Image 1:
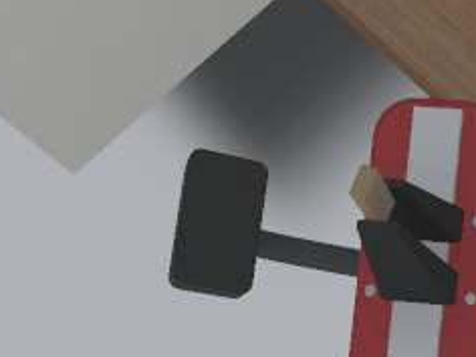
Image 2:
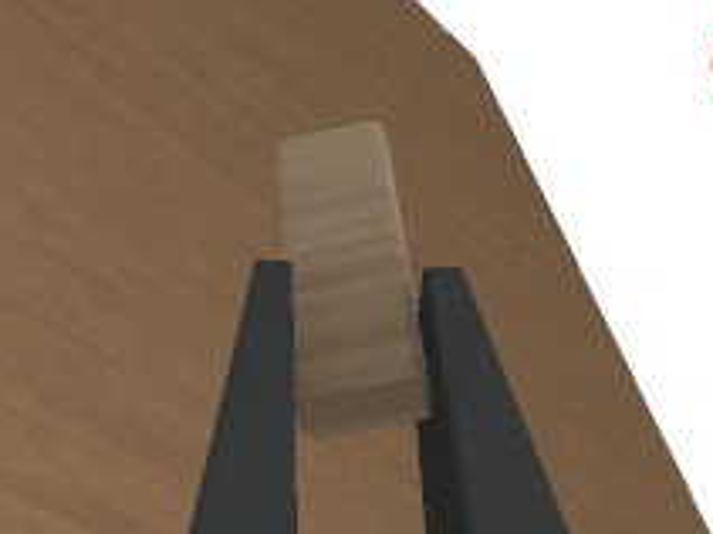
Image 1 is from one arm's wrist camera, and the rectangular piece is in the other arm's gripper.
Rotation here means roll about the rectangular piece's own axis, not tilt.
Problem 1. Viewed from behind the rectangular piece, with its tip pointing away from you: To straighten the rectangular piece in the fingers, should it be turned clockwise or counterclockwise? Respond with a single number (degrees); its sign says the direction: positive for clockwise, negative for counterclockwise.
16

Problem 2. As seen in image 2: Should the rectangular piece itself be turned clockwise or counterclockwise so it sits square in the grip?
clockwise

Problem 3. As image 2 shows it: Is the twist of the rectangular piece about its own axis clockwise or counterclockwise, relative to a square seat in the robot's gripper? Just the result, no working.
counterclockwise
